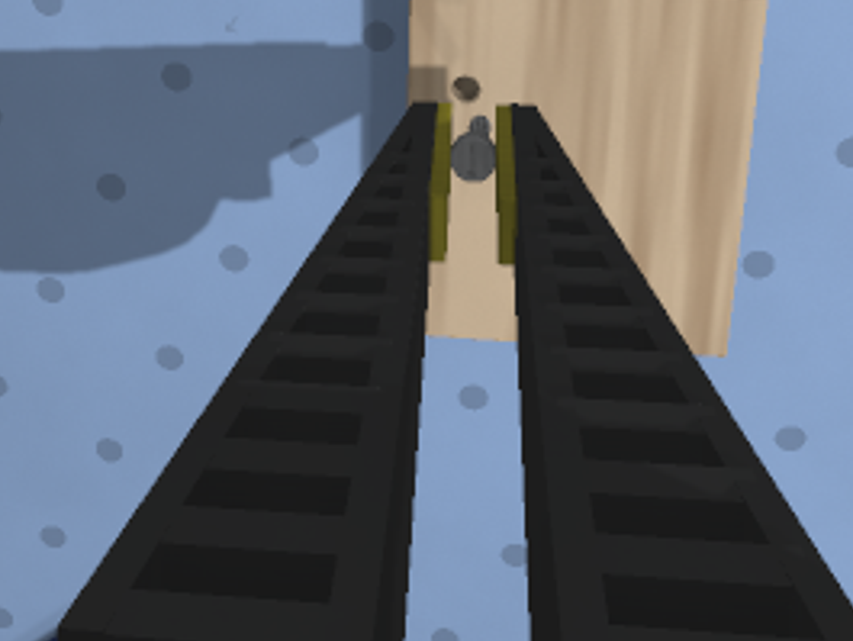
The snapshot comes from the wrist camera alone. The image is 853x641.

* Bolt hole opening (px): (464, 89)
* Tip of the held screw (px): (480, 125)
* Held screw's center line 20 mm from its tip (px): (472, 159)
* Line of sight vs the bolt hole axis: 25 degrees
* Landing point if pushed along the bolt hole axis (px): (480, 100)
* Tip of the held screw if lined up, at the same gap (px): (464, 114)
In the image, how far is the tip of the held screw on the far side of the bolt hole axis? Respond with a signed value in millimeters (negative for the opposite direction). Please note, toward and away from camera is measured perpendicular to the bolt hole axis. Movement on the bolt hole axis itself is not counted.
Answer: 2.1
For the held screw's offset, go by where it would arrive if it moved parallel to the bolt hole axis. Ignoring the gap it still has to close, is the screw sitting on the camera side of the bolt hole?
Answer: No
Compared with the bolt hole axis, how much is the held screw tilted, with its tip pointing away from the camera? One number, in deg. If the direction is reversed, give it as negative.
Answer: 11
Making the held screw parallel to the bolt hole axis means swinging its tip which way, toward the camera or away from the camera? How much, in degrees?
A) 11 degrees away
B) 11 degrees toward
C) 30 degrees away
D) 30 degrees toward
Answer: B
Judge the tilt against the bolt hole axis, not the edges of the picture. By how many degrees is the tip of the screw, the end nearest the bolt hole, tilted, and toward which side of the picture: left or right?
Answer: 4° to the right
